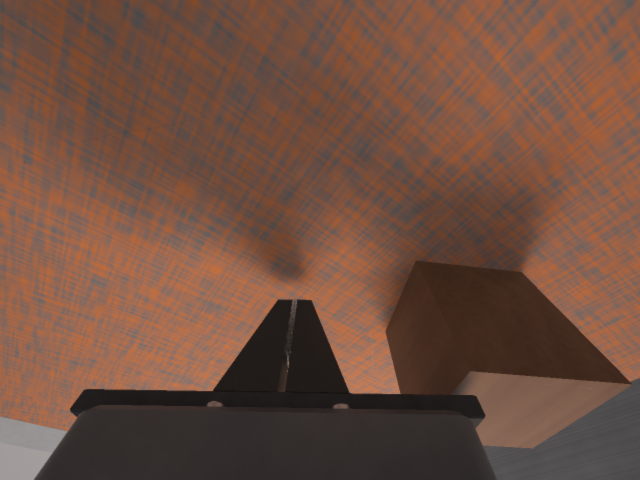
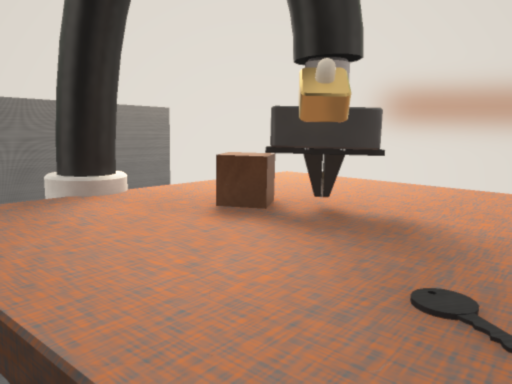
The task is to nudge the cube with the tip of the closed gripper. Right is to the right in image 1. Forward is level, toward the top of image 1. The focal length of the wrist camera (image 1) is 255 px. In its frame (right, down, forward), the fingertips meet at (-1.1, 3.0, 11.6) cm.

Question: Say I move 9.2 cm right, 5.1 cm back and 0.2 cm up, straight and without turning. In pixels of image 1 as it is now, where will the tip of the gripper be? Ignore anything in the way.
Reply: (464, 372)

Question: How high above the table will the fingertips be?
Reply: 1.3 cm

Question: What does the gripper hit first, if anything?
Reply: The cube

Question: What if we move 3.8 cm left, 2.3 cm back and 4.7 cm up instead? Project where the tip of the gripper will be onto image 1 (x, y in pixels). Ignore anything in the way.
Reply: (178, 452)
